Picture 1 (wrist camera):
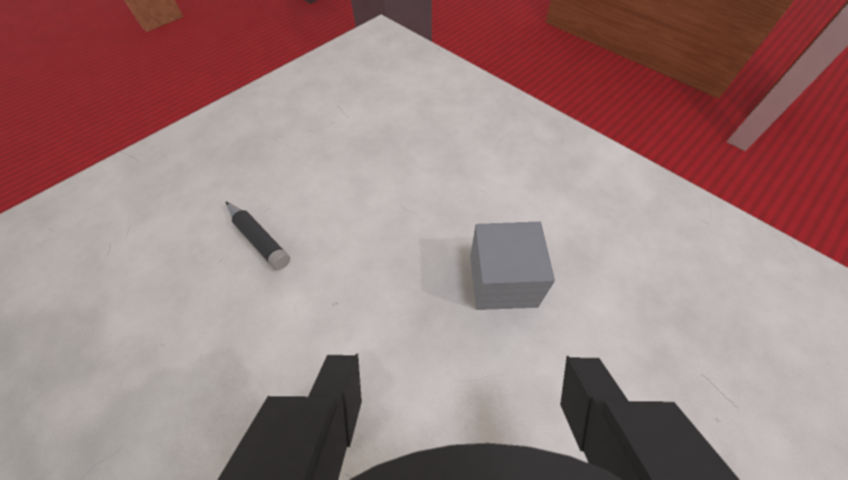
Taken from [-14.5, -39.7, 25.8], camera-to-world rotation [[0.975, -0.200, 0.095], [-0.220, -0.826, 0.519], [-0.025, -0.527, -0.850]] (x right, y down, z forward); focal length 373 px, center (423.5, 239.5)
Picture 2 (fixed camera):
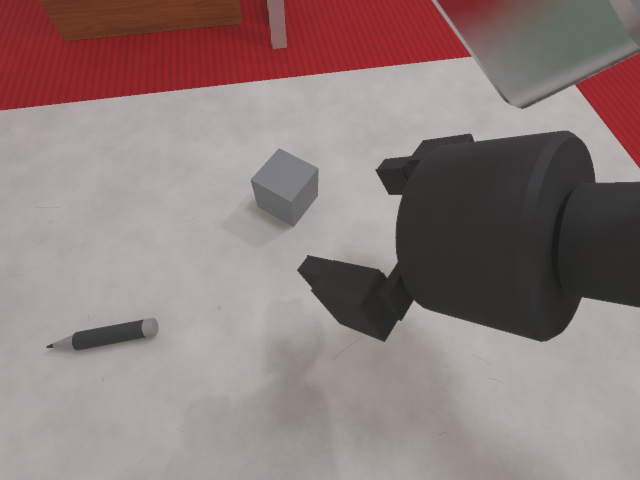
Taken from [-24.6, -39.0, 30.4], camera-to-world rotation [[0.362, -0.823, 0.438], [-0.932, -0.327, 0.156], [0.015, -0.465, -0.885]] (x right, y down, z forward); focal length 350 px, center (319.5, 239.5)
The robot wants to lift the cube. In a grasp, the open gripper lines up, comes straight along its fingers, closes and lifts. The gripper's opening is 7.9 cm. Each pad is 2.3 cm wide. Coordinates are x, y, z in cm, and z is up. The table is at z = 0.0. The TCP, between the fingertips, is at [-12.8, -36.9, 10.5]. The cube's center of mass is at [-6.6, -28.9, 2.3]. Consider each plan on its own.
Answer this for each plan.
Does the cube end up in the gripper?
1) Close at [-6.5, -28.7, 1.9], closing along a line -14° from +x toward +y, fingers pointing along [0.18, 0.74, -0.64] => Yes
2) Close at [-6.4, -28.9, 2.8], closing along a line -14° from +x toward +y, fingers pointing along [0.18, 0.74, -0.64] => Yes
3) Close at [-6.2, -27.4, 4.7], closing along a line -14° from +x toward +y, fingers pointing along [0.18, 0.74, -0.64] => Yes
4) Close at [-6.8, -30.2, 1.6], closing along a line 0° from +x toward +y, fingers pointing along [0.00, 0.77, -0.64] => Yes
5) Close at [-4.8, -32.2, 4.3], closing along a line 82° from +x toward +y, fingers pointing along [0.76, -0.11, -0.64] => No
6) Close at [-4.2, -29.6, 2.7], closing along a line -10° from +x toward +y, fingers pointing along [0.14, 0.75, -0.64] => No
